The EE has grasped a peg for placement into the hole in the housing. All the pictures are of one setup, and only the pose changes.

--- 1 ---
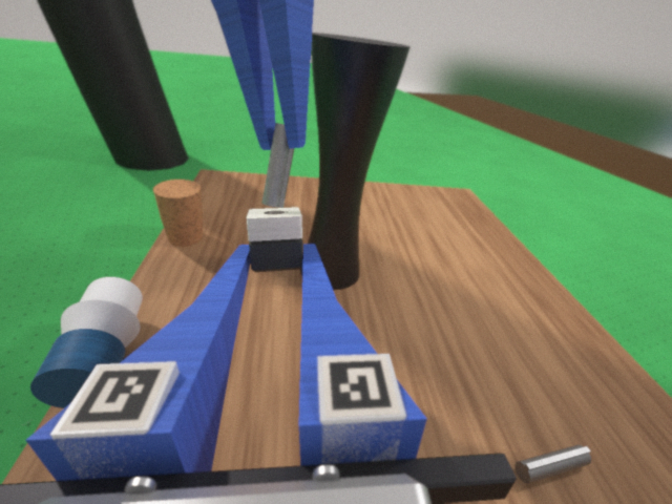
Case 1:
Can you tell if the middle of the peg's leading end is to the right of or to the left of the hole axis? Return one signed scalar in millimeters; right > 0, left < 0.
-1.1
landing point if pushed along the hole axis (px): [271, 211]
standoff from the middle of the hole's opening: 3.1 mm

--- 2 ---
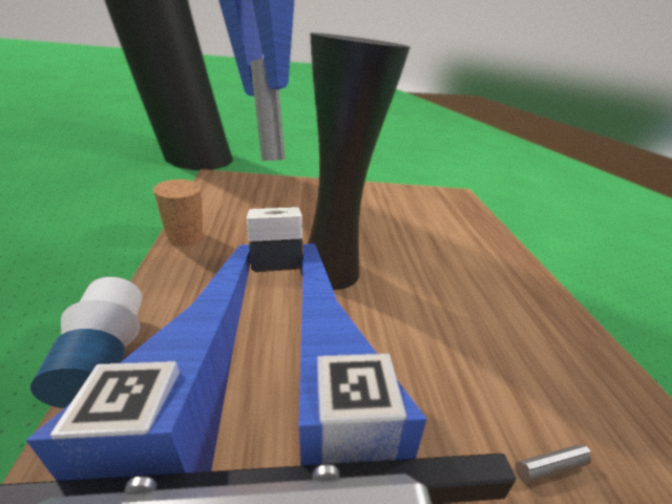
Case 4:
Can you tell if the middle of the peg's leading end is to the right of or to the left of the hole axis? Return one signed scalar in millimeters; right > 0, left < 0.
0.5
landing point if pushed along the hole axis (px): [275, 218]
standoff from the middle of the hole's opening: 22.6 mm
